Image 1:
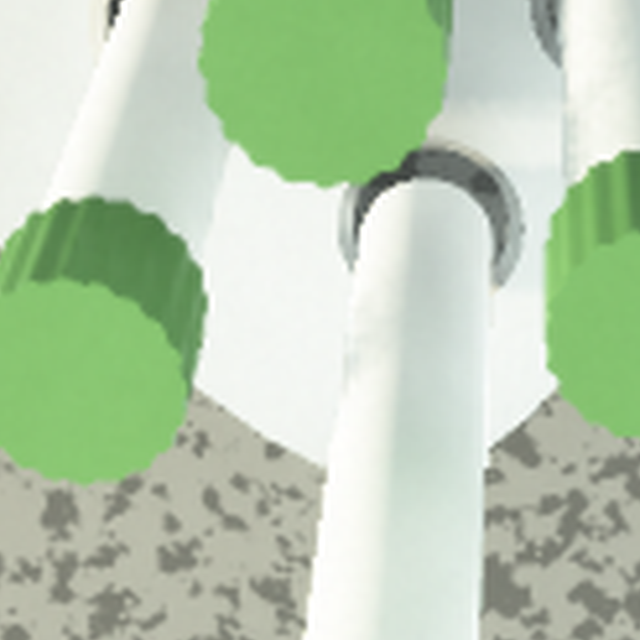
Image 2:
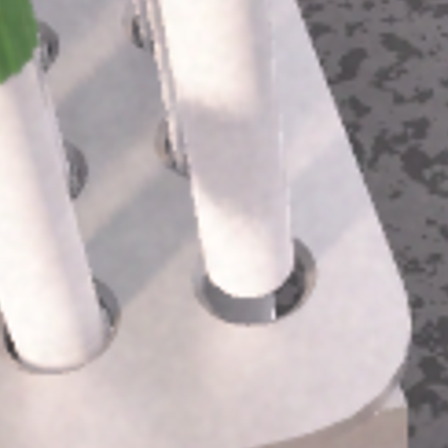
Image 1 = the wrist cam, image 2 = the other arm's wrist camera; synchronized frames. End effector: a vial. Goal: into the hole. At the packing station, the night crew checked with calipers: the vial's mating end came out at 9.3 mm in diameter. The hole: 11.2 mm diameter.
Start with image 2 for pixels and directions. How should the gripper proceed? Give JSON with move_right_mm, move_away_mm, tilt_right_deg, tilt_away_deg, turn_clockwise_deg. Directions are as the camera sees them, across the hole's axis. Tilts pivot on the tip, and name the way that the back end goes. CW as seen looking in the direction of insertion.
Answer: {"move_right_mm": 0.2, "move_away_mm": 0.0, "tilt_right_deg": 0, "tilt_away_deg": 0, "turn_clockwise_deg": 0}

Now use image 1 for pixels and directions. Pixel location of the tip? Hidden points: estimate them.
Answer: [427, 237]

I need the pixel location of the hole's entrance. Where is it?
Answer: [430, 229]

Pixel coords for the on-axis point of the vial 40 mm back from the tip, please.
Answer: [401, 534]

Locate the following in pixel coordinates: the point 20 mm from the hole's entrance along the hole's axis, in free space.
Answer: [419, 361]

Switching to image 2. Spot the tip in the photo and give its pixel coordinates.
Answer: [250, 265]

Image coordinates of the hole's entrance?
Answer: [254, 275]

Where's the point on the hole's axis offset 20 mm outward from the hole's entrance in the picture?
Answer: [237, 148]

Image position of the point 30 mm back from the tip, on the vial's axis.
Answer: [222, 60]

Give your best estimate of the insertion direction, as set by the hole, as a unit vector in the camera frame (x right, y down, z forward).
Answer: [-0.02, 0.63, 0.78]

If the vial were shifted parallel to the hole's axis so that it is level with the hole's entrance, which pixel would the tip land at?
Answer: [252, 275]

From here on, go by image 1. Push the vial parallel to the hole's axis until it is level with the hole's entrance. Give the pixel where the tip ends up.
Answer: [428, 227]

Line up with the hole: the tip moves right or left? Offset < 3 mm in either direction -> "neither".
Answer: neither
